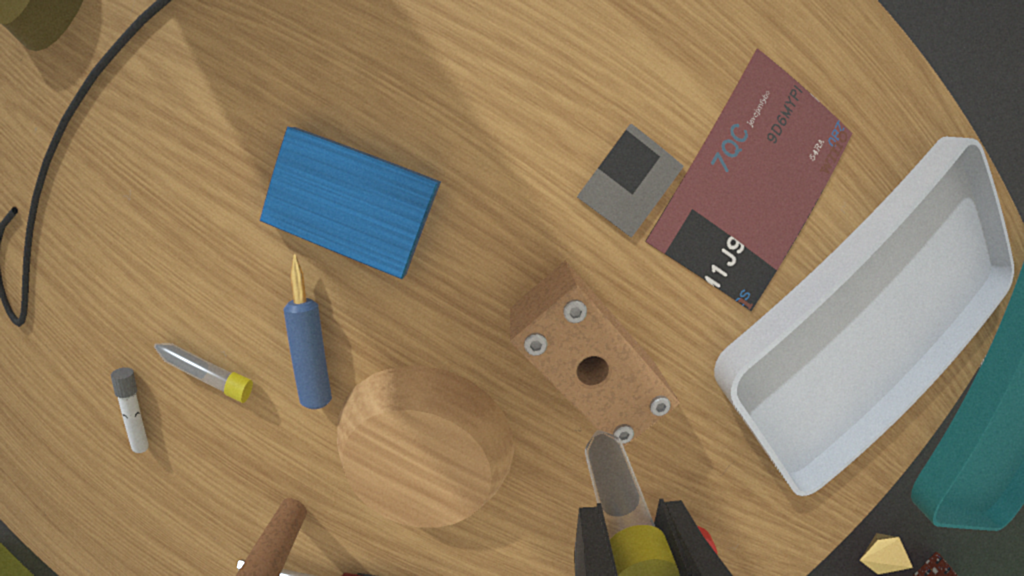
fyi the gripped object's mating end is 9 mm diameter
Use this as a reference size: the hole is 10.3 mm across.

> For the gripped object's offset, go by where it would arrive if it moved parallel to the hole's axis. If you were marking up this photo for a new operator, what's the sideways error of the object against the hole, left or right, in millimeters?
Left, 3.7 mm
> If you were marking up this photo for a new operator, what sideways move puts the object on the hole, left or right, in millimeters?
Right, 3.7 mm
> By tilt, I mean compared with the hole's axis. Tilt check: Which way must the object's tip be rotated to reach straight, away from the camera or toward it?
The tip must be rotated 5° toward the camera.
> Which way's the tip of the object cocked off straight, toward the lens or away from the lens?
Away
